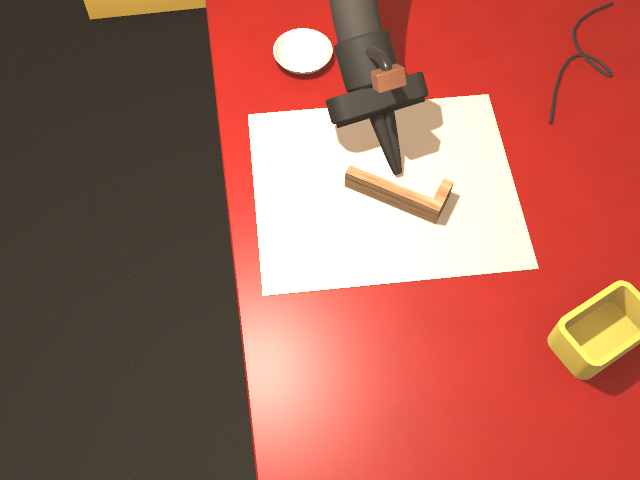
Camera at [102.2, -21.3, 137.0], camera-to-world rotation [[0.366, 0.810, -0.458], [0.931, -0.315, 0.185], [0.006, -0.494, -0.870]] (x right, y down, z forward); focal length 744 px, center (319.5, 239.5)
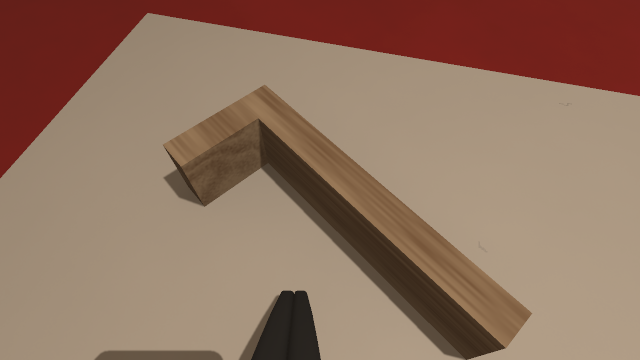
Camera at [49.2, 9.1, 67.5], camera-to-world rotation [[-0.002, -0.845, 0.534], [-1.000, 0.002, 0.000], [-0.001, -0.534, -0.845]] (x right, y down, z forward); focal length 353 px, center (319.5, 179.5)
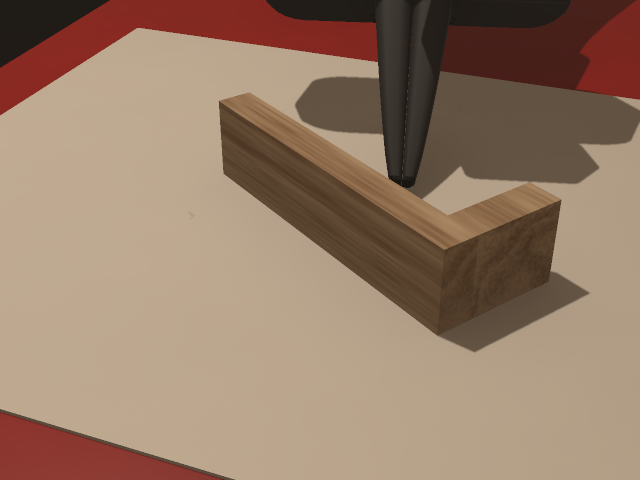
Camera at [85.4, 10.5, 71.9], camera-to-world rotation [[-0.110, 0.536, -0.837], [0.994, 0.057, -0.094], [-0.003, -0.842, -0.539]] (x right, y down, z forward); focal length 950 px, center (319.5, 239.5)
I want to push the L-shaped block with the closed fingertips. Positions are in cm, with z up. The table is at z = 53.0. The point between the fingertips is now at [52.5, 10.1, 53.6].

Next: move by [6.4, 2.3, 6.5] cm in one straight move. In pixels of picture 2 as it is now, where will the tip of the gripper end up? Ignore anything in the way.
[217, 45]

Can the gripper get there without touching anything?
Yes
